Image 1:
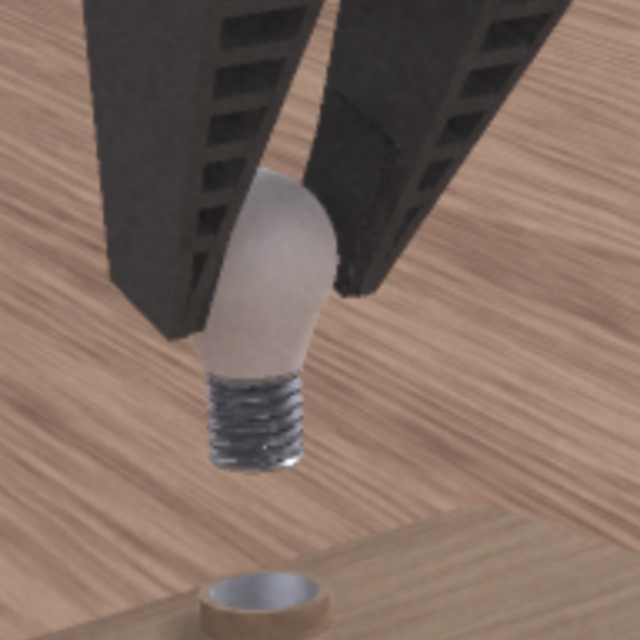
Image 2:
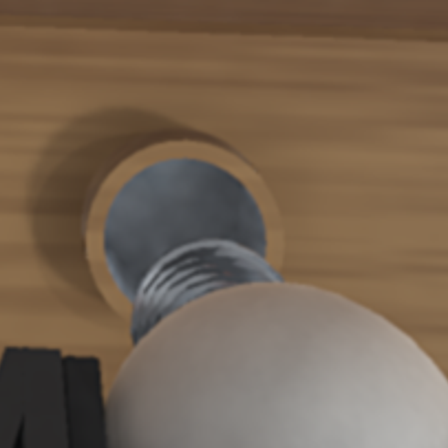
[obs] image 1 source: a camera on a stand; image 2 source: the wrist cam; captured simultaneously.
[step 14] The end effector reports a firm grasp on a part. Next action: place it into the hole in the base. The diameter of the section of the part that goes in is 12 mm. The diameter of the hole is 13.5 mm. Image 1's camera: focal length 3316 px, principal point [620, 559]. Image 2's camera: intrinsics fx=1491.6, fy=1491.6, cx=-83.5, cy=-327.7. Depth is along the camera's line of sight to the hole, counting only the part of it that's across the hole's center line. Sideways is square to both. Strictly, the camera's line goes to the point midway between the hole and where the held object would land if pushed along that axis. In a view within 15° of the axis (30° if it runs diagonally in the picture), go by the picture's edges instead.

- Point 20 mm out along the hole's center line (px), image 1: [258, 435]
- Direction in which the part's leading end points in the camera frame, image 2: [0.03, 0.06, 1.00]
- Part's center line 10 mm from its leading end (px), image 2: [236, 377]
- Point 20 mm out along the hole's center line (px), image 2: [227, 332]
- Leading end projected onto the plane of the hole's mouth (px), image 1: [261, 592]
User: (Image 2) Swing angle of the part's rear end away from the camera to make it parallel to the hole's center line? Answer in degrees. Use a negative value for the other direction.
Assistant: -0.1
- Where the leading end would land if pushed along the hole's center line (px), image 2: [177, 243]
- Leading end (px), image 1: [256, 459]
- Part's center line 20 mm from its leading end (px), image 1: [249, 300]
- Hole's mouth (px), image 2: [184, 240]
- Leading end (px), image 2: [211, 319]
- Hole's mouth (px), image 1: [264, 590]
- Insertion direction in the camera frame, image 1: [0.00, 0.94, 0.33]
